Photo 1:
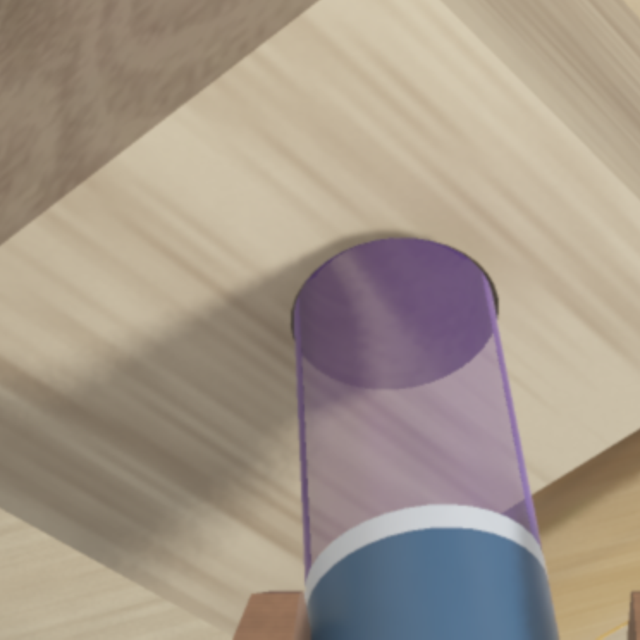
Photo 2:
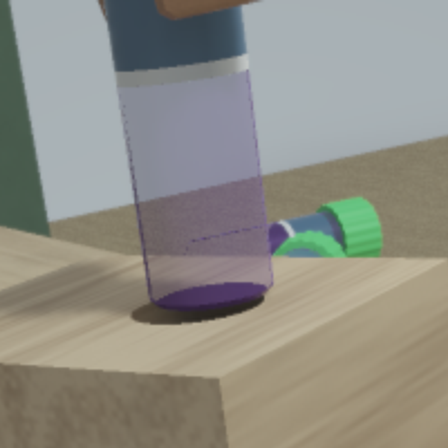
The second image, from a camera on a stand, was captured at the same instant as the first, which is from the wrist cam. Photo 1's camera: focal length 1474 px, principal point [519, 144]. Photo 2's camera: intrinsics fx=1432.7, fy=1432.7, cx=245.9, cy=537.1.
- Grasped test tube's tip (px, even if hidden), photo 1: [393, 305]
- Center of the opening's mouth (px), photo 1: [395, 317]
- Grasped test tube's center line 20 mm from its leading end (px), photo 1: [412, 465]
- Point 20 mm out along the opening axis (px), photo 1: [414, 474]
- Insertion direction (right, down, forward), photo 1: [-0.15, -0.60, 0.78]
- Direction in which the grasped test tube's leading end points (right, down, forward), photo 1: [-0.15, -0.60, 0.78]
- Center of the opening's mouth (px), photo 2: [197, 306]
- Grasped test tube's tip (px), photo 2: [212, 296]
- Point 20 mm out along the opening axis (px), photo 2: [179, 173]
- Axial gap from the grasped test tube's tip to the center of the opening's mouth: 1.1 mm
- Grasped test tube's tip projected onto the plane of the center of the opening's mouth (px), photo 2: [213, 303]
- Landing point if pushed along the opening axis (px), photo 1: [392, 298]

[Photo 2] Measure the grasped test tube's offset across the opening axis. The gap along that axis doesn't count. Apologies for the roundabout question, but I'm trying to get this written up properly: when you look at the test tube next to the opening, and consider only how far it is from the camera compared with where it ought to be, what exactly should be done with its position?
Move it closer to the camera

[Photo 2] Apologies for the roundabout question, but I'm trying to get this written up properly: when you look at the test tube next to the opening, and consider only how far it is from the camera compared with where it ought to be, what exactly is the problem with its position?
It's too far from the camera

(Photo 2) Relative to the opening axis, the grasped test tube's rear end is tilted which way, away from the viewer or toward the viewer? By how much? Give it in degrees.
0.0°

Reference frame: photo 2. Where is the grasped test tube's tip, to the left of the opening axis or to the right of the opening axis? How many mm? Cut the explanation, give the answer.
2.5 mm right

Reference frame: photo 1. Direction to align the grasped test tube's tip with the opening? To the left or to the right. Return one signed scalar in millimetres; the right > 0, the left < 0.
0.1
